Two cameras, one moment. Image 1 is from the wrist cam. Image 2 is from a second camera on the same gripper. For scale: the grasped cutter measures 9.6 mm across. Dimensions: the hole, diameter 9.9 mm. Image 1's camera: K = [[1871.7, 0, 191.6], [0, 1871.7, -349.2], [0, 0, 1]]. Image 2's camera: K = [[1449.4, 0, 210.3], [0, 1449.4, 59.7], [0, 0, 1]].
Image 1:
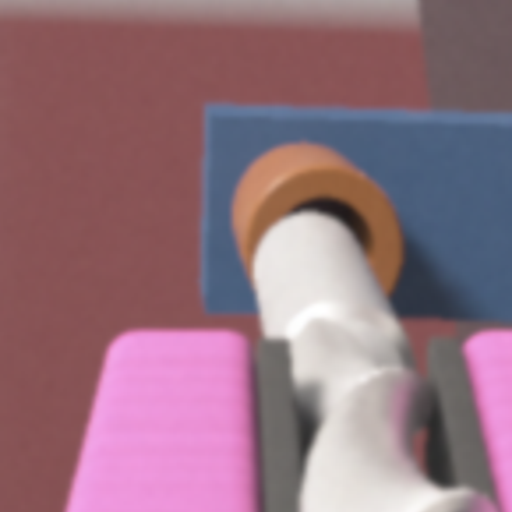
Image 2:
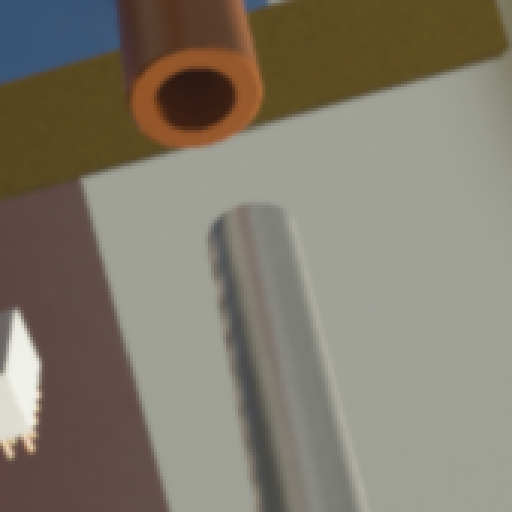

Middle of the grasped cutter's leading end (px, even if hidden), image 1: x=308, y=268
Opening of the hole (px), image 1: x=324, y=247
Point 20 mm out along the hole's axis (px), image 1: x=344, y=277
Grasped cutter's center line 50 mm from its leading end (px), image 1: x=359, y=416
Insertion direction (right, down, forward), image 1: [-0.02, 0.18, 0.98]
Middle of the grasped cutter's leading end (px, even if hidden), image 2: x=250, y=230
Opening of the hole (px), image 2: x=195, y=99
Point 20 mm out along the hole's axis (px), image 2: x=216, y=220
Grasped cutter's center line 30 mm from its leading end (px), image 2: x=300, y=458
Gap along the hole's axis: 22 mm
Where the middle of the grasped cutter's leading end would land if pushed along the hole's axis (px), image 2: x=224, y=97
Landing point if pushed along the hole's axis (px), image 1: x=291, y=237
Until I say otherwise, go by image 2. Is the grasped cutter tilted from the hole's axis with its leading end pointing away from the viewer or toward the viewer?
Away
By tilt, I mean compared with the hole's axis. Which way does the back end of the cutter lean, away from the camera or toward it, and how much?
Toward the camera, 2 degrees.
